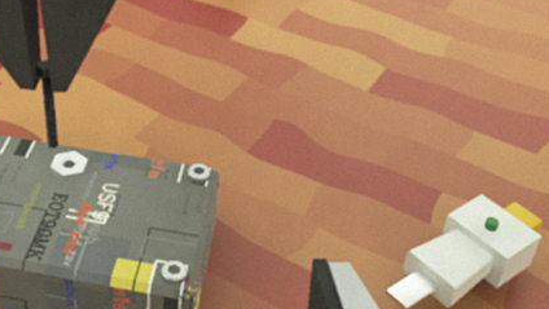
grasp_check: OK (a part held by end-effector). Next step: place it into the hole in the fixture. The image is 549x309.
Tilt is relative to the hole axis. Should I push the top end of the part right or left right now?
Right

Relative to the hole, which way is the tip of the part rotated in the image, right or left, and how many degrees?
Right, 2 degrees

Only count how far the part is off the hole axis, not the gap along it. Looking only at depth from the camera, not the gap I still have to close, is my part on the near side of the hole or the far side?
It's on the far side.

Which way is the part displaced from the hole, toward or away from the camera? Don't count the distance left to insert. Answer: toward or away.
away

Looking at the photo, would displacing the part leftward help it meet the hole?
No

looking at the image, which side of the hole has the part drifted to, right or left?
left
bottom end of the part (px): [53, 145]
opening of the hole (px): [69, 163]
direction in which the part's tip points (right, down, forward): [0.01, 0.85, 0.53]
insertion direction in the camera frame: [-0.02, 0.83, 0.55]
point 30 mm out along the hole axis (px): [64, 74]
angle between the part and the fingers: 0 deg

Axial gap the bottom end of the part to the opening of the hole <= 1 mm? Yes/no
no
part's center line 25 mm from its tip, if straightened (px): [48, 70]
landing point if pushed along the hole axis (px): [54, 160]
